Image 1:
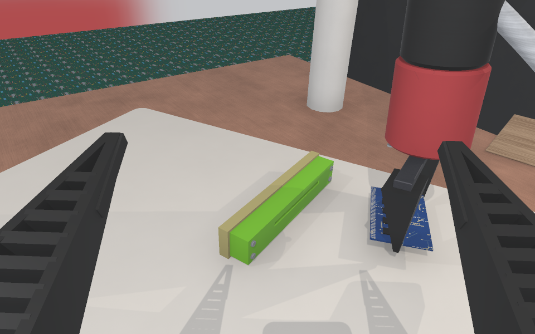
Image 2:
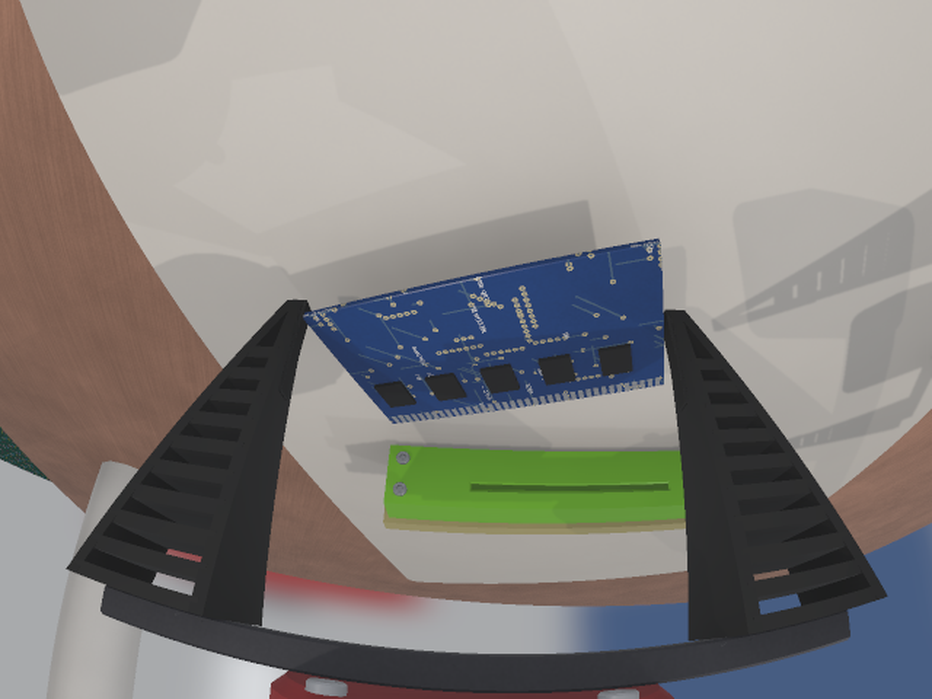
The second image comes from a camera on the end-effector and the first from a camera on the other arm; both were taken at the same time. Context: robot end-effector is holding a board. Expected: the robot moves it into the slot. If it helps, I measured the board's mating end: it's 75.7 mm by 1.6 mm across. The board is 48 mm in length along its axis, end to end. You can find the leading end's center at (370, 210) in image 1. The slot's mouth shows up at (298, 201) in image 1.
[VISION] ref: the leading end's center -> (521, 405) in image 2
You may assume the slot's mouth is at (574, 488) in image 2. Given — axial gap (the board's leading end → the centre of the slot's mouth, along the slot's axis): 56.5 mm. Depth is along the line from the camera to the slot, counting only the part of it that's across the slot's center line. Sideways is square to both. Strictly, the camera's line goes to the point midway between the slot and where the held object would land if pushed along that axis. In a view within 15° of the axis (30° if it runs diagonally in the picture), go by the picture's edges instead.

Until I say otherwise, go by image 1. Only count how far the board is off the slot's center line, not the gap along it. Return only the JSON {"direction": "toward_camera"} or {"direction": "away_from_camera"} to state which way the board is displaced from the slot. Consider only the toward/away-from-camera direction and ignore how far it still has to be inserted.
{"direction": "away_from_camera"}
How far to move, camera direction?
22.1 mm toward the camera.
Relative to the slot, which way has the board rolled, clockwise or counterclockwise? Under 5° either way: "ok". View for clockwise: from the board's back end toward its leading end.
ok
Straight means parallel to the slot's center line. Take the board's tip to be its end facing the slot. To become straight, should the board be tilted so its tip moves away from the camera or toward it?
It should be tilted so its tip moves away from the camera.
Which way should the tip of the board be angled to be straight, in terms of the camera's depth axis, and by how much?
Away from the camera, 17°
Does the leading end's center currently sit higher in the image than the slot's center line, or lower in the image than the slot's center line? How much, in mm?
Higher, 15.7 mm
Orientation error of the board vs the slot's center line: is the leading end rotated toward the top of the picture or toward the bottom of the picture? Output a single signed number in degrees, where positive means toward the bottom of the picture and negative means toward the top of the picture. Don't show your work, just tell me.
+12
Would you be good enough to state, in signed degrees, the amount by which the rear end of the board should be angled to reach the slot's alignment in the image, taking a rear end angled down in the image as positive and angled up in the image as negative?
+12°
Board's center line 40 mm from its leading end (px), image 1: (418, 218)
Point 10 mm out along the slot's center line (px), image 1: (308, 205)
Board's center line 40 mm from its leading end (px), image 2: (476, 304)
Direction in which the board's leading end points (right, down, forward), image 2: [0.31, 0.61, 0.72]
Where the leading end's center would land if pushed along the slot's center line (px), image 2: (502, 484)
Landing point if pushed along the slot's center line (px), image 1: (312, 188)
